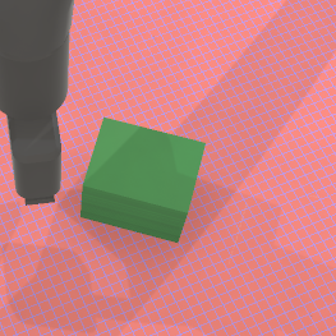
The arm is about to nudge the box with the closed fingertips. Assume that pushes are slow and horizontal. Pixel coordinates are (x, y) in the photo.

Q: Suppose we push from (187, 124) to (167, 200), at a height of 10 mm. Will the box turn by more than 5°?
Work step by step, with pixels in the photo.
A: In the photo, it goes mostly down.
The center of mass is at (141, 181). Projected to the push's height, it's at (139, 191).
The push's line passes right of the center of mass.
Pushing down, right of the center of mass, turns it clockwise.
Answer: Yes.
